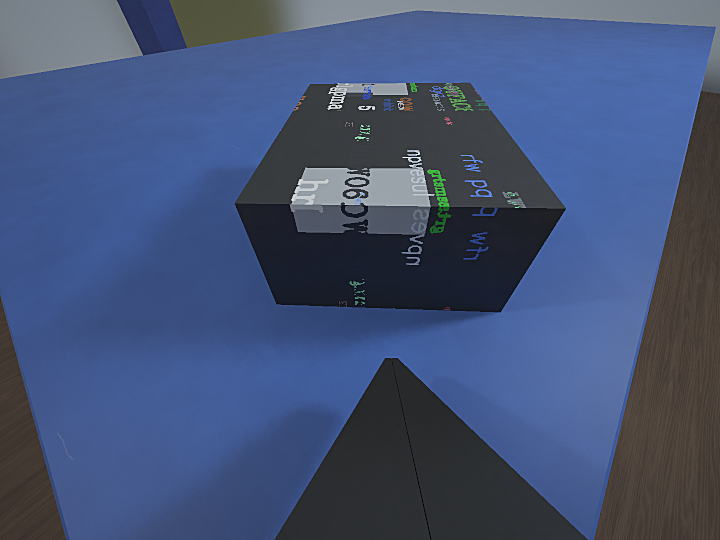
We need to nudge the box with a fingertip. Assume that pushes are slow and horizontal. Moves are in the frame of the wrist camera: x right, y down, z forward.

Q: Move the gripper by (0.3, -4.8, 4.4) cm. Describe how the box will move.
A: It slides along with almost no turn.
